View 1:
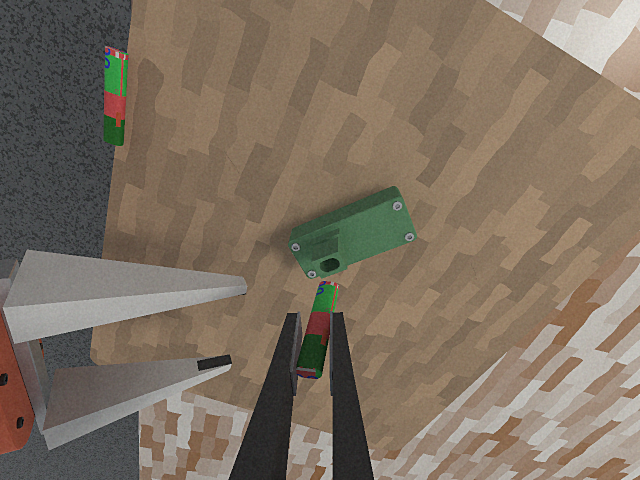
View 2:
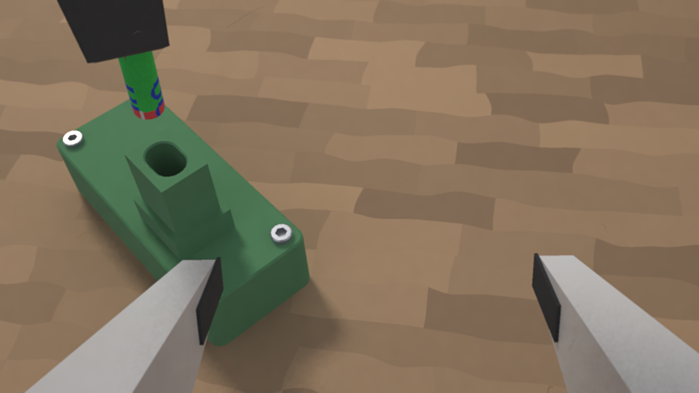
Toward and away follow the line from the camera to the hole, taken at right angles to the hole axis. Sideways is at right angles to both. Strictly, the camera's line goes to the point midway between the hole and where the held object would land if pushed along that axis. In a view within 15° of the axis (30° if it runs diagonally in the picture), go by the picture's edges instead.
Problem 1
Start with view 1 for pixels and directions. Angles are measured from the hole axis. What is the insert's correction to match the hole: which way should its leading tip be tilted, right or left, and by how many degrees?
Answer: Left, 7 degrees

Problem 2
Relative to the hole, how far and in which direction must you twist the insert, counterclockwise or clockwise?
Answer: Twist it 24° counterclockwise.

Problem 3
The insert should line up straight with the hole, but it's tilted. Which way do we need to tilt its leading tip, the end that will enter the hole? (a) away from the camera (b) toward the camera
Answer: a

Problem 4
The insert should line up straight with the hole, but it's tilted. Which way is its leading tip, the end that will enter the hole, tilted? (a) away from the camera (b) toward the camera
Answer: b

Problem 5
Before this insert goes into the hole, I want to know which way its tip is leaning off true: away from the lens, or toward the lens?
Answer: Toward the lens
